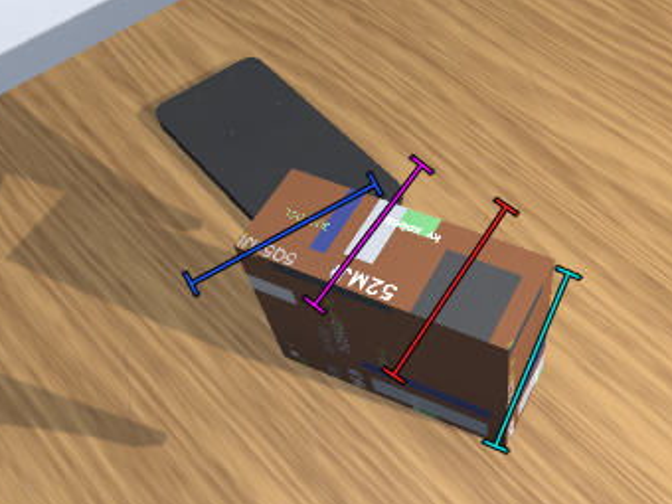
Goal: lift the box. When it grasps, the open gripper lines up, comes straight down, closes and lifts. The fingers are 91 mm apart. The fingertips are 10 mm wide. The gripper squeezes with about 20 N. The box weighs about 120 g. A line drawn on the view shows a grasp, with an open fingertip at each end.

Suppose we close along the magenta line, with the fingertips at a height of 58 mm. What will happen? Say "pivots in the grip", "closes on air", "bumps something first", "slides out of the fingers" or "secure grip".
bumps something first
